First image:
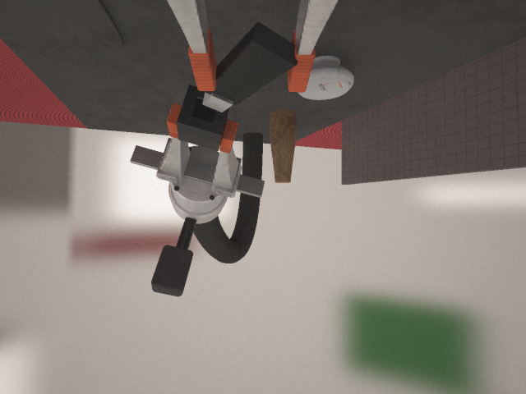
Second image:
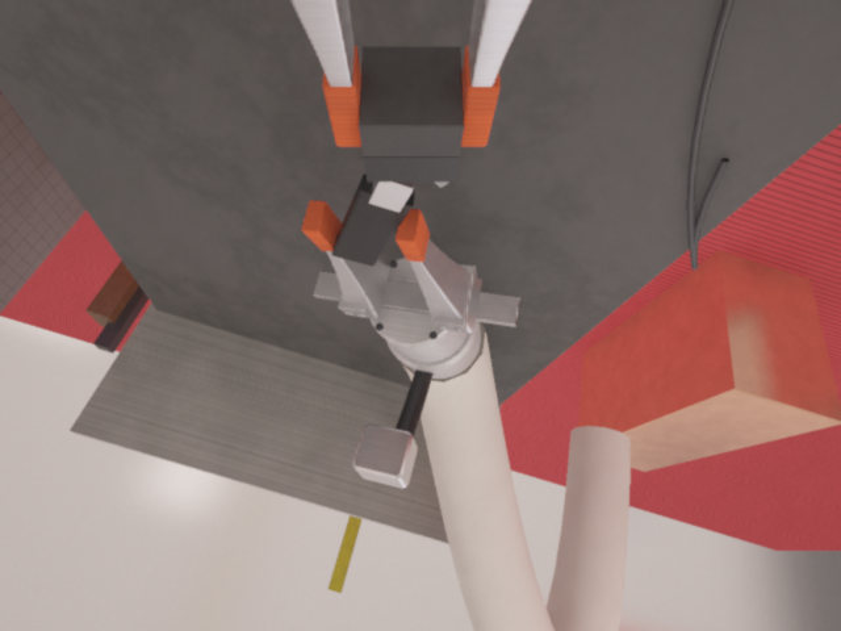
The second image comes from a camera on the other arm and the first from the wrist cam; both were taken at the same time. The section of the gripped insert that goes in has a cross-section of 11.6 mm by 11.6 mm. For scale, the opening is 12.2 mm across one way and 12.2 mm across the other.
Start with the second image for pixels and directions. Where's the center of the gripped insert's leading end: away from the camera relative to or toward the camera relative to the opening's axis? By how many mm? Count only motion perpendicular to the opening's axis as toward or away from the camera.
0 mm
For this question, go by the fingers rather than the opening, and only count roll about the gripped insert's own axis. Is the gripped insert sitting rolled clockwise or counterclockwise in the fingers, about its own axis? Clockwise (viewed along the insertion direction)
clockwise
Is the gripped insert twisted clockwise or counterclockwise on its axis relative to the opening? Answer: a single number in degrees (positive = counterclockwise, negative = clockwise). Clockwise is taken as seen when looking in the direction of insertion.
6
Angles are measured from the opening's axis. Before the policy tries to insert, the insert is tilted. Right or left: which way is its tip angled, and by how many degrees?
Right, 21 degrees
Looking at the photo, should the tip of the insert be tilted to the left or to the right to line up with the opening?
To the left.
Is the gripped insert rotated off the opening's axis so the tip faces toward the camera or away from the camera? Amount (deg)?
away, 4 degrees
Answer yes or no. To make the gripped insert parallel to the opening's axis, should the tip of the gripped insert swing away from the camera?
no
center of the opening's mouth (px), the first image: [205, 109]
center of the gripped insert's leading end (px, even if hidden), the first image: [213, 99]
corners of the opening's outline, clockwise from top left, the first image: [197, 97], [218, 104], [212, 121], [191, 115]
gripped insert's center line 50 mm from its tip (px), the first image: [264, 55]
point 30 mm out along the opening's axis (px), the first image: [207, 77]
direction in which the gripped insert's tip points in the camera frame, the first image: [-0.53, 0.05, 0.85]
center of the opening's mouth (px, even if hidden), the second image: [411, 146]
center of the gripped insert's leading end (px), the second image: [398, 170]
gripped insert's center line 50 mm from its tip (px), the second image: [359, 244]
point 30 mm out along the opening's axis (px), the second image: [411, 199]
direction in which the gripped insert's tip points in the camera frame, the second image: [0.36, -0.37, -0.86]
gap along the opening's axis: 13 mm
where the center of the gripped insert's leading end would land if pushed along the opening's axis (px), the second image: [397, 145]
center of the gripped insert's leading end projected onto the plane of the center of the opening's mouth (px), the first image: [212, 111]
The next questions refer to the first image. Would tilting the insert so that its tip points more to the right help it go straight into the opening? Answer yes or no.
yes
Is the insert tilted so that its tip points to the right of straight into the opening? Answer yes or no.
no
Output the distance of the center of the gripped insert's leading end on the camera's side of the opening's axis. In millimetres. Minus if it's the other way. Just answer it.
0
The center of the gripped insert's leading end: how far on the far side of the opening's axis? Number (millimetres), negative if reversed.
0
